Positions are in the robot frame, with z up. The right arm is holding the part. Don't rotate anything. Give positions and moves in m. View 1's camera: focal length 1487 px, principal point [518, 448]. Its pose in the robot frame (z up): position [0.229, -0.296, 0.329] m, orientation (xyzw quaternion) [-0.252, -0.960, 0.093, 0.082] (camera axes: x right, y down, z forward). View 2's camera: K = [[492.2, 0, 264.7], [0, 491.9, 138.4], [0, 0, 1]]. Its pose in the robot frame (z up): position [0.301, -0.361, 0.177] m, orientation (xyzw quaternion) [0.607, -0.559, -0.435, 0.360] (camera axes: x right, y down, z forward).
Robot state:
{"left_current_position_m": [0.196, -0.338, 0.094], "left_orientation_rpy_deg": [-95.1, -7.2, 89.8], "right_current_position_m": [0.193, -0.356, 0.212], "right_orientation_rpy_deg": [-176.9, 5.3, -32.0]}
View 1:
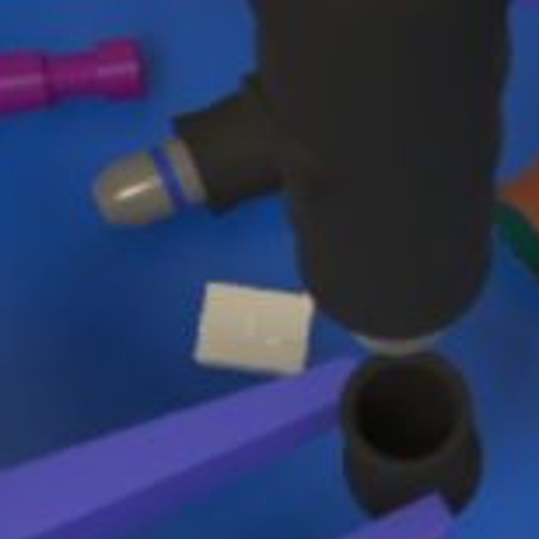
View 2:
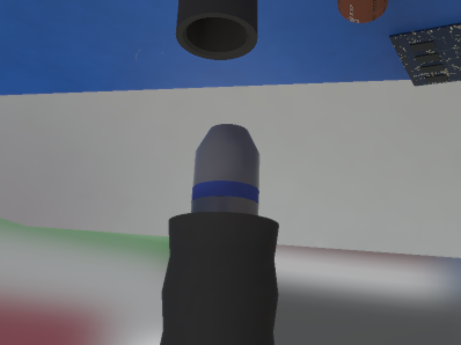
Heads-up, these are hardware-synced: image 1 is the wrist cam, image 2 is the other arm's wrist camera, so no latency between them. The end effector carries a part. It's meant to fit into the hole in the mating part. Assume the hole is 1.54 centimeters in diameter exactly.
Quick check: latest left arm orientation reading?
[-95.1, -7.2, 89.8]

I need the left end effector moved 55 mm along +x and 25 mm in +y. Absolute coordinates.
[0.251, -0.313, 0.094]

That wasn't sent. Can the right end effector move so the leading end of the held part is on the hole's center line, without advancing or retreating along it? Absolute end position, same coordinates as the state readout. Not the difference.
[0.195, -0.352, 0.212]
